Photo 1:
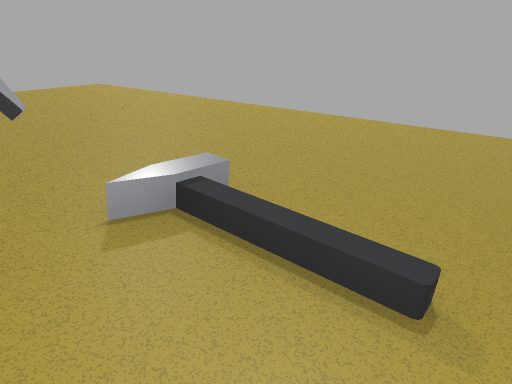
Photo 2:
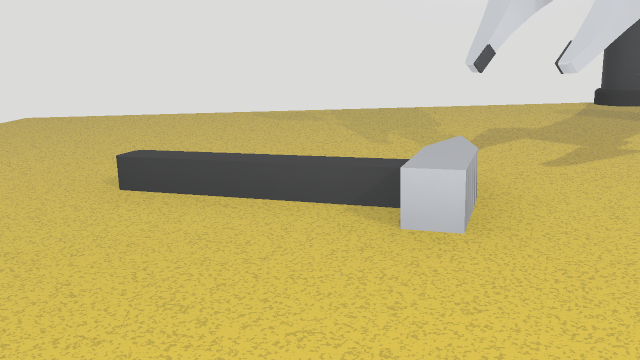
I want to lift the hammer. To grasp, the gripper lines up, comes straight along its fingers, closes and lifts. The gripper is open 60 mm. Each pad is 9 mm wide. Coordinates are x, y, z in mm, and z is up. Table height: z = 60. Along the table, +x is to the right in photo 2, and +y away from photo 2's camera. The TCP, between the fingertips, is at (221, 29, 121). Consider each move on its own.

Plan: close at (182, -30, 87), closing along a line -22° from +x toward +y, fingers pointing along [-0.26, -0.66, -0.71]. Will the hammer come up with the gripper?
No.

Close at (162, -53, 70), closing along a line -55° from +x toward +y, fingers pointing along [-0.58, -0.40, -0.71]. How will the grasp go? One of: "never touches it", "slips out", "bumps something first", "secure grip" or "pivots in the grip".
secure grip

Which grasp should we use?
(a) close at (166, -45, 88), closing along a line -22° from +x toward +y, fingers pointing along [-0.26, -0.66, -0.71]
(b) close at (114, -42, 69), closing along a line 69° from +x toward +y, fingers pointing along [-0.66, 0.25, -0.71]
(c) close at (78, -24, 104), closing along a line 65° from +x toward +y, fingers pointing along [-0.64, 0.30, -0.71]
(b)

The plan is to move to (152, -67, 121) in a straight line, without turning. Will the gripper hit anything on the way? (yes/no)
no

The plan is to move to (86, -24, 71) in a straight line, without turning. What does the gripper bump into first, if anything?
The hammer
